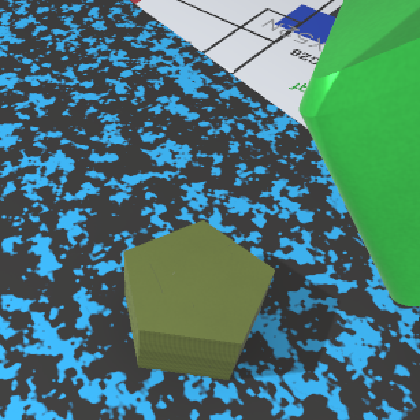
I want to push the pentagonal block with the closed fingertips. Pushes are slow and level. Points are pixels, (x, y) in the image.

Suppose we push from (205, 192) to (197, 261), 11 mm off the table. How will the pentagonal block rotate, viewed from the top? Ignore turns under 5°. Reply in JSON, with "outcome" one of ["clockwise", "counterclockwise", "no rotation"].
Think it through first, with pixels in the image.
In the image, it goes mostly down.
The center of mass is at (192, 301).
The push's line passes through the center of mass.
Pushing down, through the center of mass, slides it with almost no turn.
Answer: {"outcome": "no rotation"}
